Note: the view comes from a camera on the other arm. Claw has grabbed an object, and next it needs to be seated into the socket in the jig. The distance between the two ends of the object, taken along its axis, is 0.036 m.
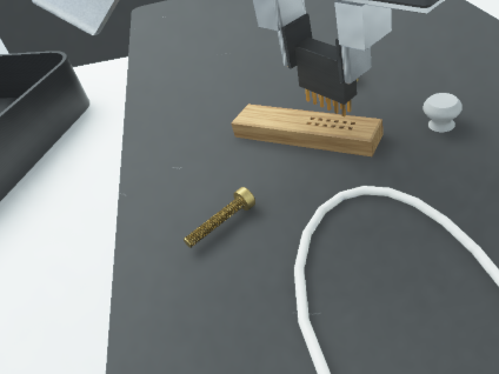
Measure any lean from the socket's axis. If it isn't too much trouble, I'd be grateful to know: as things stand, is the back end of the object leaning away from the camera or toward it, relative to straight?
Toward
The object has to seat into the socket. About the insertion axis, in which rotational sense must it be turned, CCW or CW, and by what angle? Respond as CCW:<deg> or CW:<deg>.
CCW:17
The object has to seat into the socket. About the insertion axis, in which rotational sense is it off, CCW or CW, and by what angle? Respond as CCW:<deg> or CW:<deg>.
CW:17
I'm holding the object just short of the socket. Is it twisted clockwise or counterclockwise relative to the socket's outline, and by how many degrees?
Clockwise, 17 degrees.
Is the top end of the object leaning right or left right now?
Right
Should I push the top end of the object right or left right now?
Left
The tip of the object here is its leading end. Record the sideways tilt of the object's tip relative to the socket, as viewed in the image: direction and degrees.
Left, 3°
